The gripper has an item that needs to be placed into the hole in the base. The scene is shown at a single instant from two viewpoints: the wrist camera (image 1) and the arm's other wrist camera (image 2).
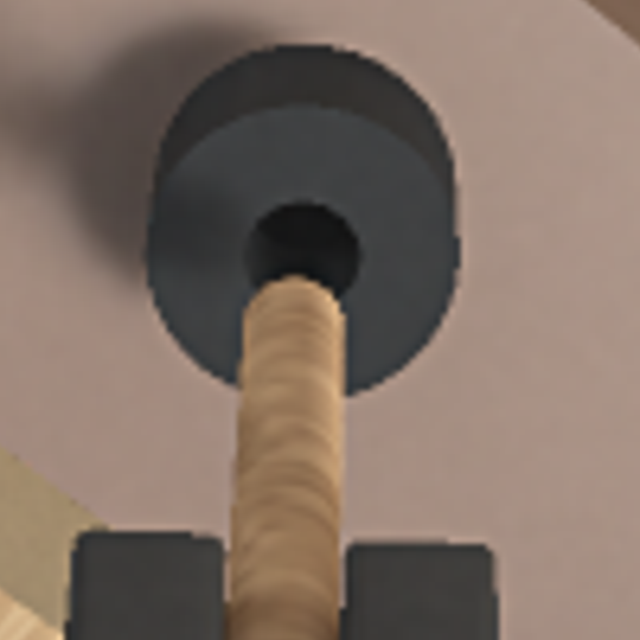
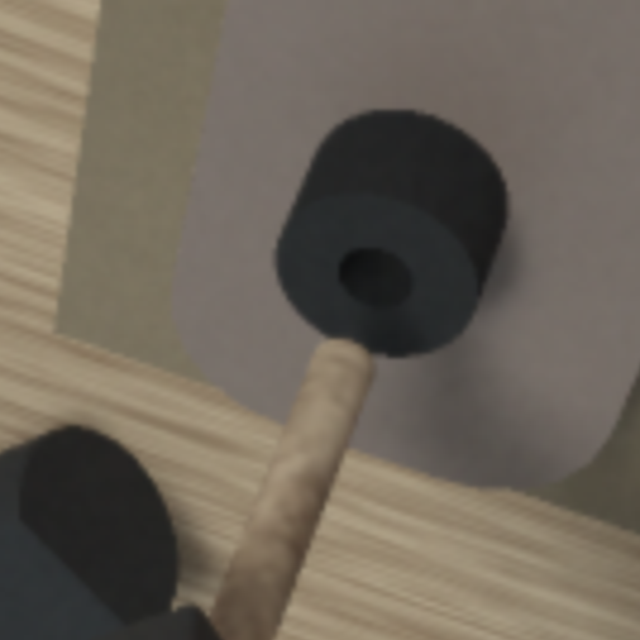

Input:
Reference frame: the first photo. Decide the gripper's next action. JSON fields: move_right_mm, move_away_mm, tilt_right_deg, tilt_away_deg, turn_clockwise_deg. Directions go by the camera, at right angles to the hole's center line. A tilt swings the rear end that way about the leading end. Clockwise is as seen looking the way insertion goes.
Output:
{"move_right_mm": 0.3, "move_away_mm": 0.0, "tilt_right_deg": 0, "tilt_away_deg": 0, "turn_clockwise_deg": 0}
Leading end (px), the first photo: (293,323)
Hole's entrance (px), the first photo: (302,257)
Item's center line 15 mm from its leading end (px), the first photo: (288,464)
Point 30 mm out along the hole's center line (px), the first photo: (291,535)
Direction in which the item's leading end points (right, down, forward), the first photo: [0.03, -0.49, 0.87]
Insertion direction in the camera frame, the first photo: [0.03, -0.49, 0.87]
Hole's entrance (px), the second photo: (375,278)
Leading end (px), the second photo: (345,362)
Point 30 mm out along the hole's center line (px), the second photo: (248,600)
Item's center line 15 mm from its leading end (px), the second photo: (282,523)
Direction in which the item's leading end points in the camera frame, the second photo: [0.31, -0.79, 0.54]
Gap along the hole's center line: 8.1 mm
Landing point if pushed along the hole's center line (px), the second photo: (377,281)
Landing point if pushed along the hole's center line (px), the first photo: (296,257)
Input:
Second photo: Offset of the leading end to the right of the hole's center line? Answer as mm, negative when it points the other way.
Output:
0.2
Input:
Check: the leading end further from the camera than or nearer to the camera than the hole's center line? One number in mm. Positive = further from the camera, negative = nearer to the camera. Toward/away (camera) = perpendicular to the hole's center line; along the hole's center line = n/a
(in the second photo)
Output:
0.2
